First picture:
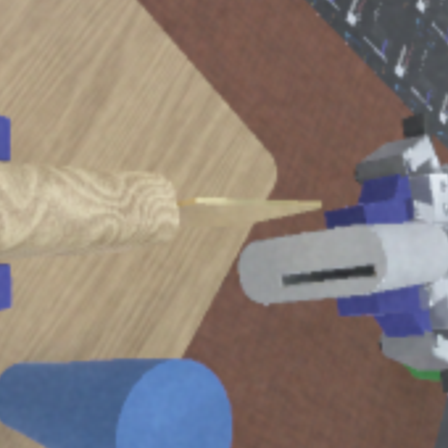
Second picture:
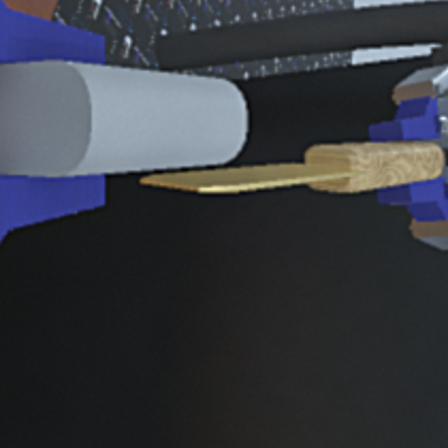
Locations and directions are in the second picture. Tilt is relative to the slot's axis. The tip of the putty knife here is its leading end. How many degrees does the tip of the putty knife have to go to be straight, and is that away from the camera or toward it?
7°, toward the camera
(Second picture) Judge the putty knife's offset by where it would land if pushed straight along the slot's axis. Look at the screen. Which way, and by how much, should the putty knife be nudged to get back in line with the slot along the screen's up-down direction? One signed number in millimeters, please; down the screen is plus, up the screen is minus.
-18 mm
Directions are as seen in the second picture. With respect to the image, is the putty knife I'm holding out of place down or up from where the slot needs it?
down
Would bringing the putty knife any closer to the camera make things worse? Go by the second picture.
No
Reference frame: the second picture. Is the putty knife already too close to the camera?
No
